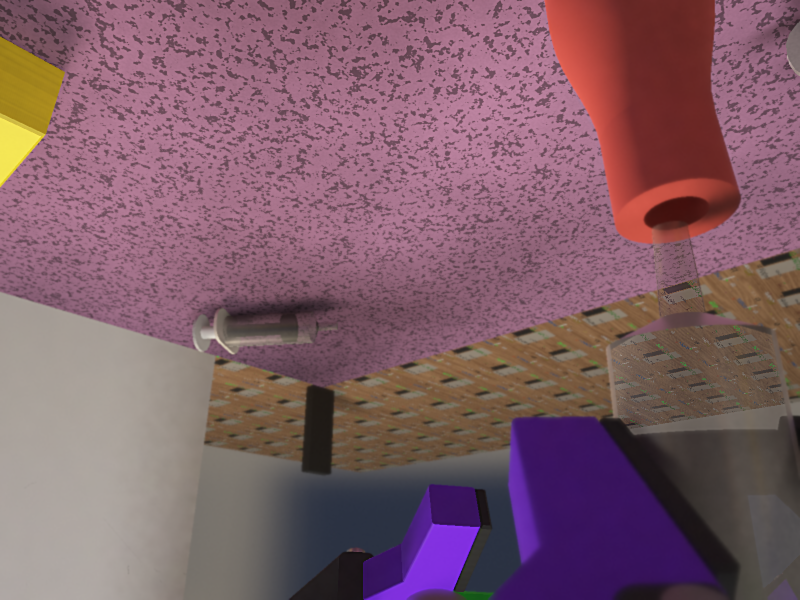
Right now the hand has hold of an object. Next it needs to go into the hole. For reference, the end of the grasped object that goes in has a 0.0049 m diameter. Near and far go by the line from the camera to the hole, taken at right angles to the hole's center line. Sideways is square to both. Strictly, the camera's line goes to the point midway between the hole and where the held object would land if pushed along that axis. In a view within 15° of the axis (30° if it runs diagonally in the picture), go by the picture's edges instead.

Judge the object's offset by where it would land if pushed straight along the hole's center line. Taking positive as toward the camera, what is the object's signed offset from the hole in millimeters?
-2.1 mm
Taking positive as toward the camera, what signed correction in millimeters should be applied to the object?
+2.1 mm
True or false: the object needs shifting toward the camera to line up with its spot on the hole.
True
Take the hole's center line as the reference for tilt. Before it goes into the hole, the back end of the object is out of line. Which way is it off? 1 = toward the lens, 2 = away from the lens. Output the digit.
2
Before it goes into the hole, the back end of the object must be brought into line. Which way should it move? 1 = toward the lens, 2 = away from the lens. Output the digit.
1
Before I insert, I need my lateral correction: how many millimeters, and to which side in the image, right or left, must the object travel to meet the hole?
1.0 mm, right
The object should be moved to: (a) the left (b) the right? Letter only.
b
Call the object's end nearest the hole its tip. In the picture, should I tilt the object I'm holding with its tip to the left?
Yes
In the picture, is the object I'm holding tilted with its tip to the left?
No
